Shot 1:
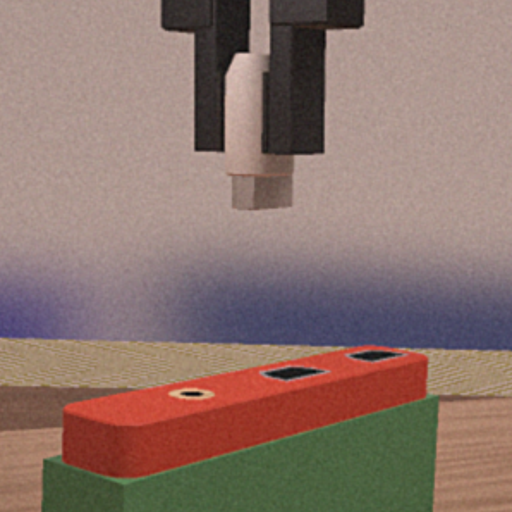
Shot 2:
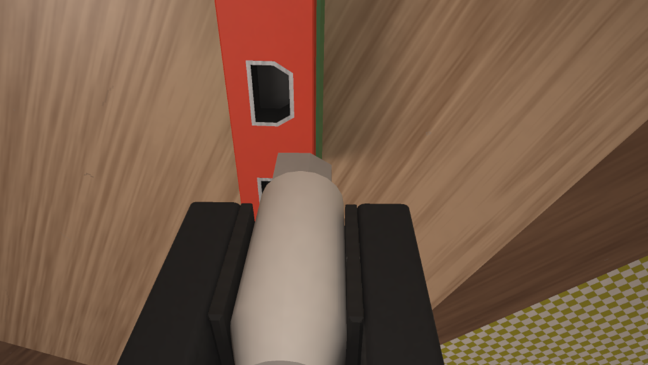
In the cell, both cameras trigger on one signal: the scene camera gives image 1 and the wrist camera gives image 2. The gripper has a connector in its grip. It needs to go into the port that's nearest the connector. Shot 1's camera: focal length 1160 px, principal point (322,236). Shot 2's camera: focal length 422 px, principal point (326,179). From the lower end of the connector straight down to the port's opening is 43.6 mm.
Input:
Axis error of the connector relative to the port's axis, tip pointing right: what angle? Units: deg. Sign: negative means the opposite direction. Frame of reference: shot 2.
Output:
0
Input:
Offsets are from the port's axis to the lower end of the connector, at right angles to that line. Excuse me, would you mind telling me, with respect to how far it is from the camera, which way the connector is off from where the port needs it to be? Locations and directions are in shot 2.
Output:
Too near the camera
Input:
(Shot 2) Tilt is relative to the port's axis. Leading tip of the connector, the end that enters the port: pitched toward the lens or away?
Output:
Away
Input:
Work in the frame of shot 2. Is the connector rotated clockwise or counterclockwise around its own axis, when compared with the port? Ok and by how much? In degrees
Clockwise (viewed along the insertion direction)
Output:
counterclockwise, 1°
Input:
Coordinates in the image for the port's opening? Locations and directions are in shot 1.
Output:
(292,372)
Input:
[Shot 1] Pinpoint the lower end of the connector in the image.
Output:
(259,207)
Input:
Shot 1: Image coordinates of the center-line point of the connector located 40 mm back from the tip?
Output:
(261,58)
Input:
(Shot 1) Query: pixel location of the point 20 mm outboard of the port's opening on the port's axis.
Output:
(295,299)
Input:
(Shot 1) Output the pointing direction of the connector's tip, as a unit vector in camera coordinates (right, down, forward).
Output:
[-0.02, 0.99, 0.10]
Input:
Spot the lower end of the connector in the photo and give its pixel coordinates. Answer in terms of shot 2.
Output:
(306,189)
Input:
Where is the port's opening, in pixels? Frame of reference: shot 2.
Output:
(271,95)
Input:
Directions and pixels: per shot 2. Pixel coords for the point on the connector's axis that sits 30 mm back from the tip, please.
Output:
(293,319)
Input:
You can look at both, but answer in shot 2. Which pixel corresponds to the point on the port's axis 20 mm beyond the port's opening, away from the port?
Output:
(259,131)
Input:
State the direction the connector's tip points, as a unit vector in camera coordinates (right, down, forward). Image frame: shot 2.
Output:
[0.02, -0.57, 0.82]
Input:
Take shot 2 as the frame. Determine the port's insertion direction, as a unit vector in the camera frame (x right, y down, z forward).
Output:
[0.03, -0.60, 0.80]
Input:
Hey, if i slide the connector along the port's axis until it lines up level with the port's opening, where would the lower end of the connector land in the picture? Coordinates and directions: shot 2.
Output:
(317,92)
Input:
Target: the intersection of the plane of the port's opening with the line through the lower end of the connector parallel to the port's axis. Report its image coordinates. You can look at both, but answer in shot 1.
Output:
(252,365)
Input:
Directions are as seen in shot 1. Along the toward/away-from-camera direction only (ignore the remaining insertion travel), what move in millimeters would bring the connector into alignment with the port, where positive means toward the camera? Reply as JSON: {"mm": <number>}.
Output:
{"mm": 7.3}
